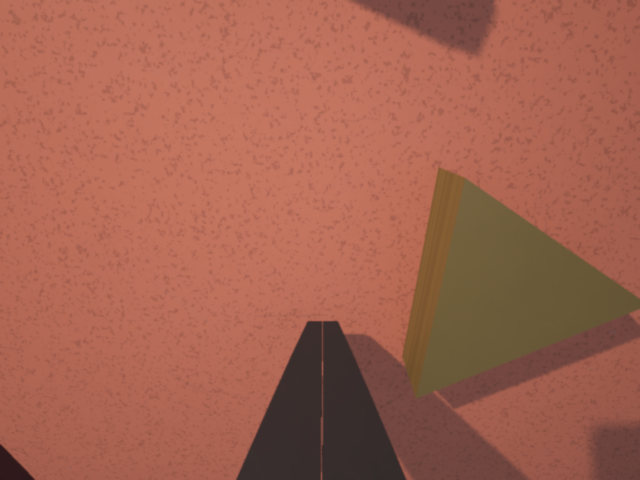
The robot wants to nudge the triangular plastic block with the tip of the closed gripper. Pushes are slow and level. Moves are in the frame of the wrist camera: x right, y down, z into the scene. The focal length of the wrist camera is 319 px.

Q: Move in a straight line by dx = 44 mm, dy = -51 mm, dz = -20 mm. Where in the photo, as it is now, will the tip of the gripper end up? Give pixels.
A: [482, 167]

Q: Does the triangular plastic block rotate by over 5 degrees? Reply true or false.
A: true
